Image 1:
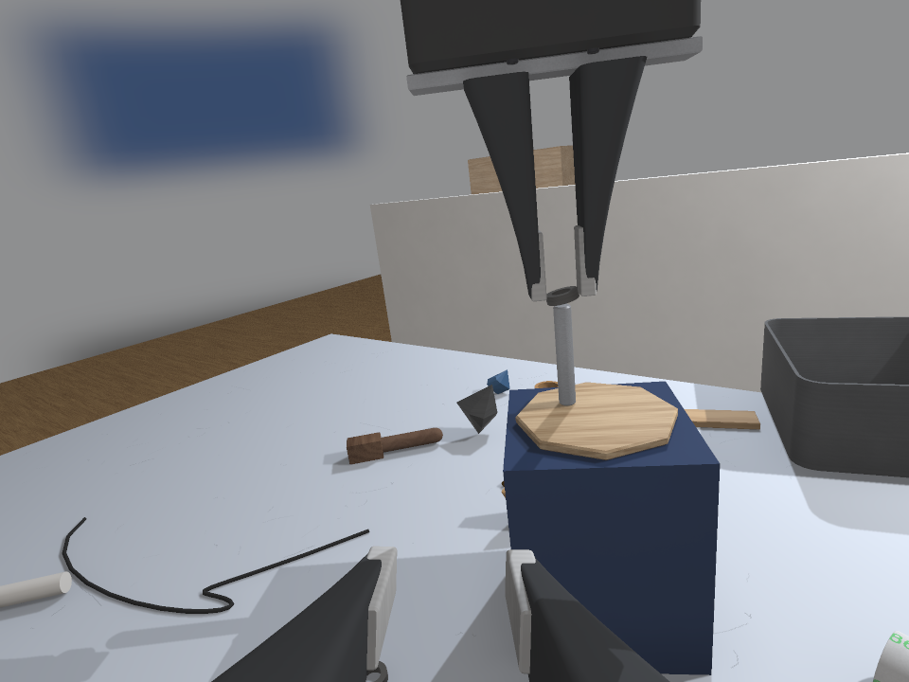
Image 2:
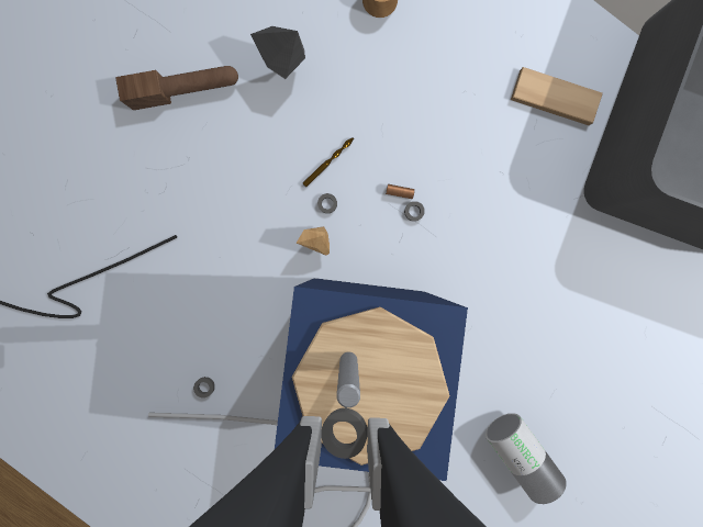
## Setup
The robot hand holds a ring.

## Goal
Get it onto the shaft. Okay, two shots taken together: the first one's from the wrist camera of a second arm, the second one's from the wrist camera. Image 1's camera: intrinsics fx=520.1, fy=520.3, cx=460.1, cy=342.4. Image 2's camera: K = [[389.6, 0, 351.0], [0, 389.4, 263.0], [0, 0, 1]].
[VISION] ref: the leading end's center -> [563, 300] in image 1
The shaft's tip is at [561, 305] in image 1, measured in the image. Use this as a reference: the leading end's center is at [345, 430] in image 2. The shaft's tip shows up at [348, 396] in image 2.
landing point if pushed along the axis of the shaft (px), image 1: [563, 310]

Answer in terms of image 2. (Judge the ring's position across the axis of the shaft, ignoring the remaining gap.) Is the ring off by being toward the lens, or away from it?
Away from the lens, 10.6 mm.

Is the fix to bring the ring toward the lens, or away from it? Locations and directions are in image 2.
Toward the lens, 10.6 mm.
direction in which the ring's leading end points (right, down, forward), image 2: [0.19, 0.03, 0.98]

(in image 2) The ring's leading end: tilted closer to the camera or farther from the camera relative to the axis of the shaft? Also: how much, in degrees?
farther, 1 degree

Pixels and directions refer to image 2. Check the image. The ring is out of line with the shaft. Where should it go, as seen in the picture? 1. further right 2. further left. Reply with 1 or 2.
1

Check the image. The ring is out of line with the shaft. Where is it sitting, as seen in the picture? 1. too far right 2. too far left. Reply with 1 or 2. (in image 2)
2
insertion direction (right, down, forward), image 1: [0.11, 0.95, 0.30]
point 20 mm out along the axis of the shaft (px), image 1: [559, 267]
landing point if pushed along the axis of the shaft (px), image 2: [346, 424]
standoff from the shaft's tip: 5.2 mm
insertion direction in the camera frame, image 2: [-0.01, 0.00, 1.00]

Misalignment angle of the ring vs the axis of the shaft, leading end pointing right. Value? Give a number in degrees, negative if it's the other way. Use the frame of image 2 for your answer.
11

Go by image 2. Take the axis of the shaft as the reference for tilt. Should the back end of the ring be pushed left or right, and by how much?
Right, 11°
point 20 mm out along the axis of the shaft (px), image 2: [348, 417]
